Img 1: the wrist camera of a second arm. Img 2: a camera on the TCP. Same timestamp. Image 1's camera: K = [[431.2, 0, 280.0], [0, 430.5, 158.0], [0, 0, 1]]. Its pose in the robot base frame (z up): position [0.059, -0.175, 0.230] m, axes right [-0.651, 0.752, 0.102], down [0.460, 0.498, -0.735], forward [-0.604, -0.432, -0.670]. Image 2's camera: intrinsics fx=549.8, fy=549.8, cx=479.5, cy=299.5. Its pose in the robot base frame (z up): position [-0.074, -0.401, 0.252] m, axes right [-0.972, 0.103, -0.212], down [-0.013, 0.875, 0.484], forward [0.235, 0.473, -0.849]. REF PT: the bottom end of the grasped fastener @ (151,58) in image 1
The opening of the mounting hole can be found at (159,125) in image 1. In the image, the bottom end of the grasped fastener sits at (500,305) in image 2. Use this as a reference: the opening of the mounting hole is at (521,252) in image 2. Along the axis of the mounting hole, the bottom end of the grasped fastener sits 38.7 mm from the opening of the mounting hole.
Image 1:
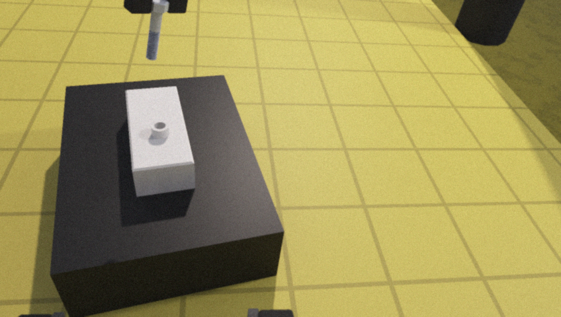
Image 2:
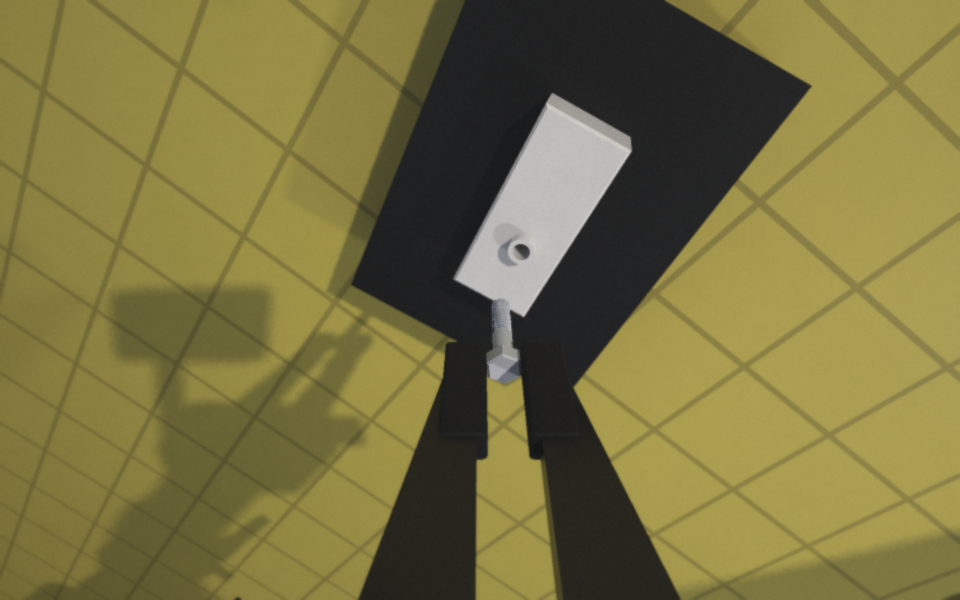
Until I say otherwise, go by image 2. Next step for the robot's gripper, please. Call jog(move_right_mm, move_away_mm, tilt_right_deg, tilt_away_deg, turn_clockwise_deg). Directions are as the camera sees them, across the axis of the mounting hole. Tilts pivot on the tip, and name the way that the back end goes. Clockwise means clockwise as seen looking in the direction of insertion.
jog(0.4, 1.4, -12, 1, 0)
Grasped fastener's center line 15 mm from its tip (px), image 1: (155,27)
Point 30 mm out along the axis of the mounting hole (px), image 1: (154,75)
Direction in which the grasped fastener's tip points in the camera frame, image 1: [-0.28, 0.78, 0.56]
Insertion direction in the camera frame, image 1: [-0.10, 0.74, 0.67]
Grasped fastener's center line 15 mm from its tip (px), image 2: (502,338)
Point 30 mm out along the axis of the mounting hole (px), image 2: (505,295)
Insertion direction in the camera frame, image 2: [0.21, -0.48, 0.85]
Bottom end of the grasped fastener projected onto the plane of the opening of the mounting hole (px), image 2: (521,248)
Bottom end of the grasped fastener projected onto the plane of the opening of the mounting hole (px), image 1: (158,124)
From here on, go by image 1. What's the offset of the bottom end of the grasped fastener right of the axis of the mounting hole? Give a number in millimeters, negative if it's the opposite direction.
-0.7
